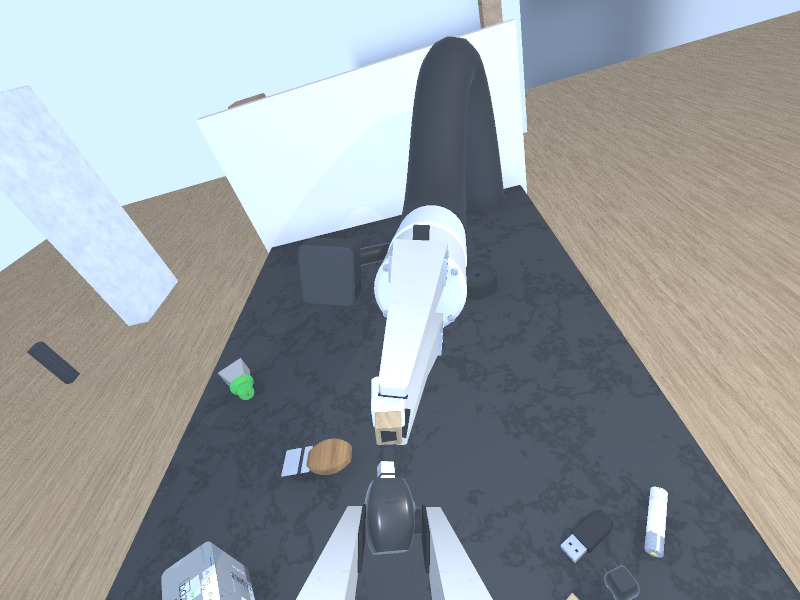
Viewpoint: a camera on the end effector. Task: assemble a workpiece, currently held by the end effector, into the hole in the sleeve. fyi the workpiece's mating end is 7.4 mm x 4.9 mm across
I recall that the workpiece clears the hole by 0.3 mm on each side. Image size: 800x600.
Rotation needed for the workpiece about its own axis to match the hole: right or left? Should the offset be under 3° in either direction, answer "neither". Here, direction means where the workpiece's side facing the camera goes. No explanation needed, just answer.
Left

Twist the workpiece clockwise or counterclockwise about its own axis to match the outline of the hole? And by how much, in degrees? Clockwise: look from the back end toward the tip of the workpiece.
Counterclockwise, 13°

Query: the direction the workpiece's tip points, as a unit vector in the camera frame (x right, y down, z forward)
[-0.08, -0.80, 0.59]

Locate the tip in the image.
(385, 463)

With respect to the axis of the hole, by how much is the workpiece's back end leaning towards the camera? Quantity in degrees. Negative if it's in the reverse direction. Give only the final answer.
-13

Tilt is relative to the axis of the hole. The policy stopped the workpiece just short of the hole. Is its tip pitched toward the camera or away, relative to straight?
Its tip is pitched toward the camera.

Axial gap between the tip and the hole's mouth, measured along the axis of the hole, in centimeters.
1.23 cm

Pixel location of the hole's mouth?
(388, 436)

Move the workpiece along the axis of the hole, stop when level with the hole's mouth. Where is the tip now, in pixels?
(385, 432)

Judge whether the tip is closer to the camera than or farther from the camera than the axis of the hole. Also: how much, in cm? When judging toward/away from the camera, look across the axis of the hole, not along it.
Closer, 0.32 cm

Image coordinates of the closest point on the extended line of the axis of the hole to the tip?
(389, 467)

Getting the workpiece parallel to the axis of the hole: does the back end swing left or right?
Left
